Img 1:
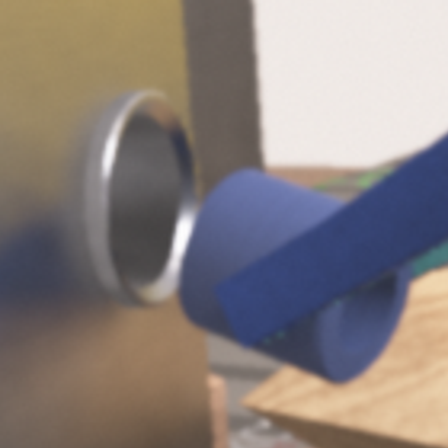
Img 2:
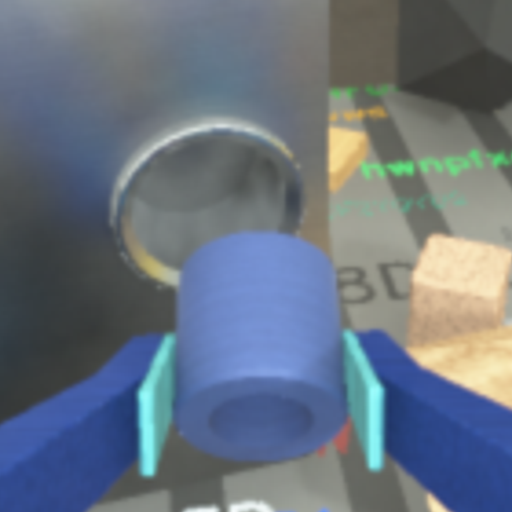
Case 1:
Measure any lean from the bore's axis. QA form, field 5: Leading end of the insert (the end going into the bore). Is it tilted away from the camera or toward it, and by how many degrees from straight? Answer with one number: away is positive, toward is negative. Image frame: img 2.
-11°

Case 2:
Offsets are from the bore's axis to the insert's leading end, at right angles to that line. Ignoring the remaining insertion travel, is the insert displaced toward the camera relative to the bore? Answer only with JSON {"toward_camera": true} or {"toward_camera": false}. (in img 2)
{"toward_camera": false}

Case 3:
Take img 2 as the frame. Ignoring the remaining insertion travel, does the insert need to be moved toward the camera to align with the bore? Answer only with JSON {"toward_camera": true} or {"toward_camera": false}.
{"toward_camera": true}

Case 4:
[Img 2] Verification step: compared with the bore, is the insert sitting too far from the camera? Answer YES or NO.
YES

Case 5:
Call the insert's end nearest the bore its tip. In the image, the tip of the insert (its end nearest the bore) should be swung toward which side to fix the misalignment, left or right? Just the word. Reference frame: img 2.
left

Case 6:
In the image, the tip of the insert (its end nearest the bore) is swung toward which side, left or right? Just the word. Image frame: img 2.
right

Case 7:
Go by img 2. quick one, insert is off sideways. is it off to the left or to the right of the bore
to the right

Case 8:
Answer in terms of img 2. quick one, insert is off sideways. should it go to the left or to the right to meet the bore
to the left

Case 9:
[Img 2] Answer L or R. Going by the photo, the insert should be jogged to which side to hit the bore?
L
